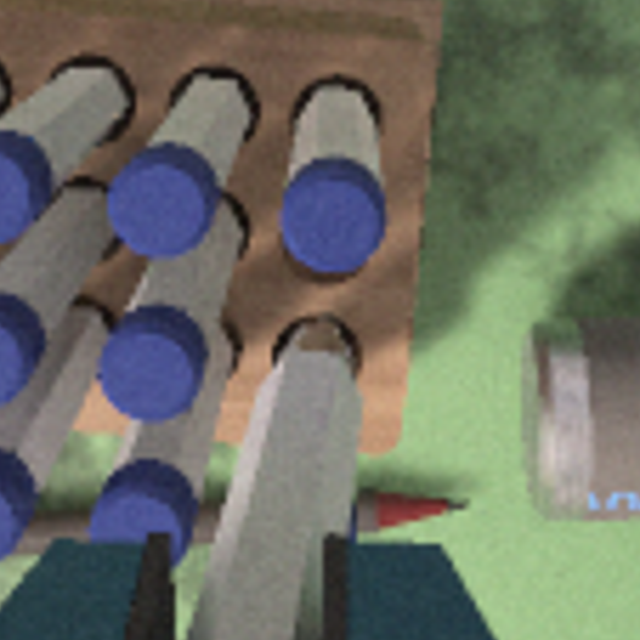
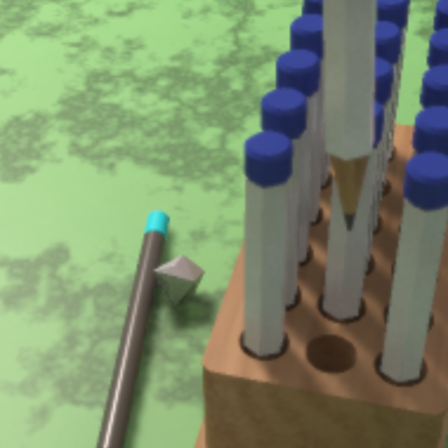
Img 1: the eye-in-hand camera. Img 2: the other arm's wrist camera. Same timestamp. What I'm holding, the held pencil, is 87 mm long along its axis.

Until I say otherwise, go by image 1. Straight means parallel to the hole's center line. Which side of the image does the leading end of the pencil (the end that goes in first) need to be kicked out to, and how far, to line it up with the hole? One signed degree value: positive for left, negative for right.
4°
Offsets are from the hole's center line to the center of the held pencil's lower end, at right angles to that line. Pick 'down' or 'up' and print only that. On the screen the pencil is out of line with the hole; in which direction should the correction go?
down
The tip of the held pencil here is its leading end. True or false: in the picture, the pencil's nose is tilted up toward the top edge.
True
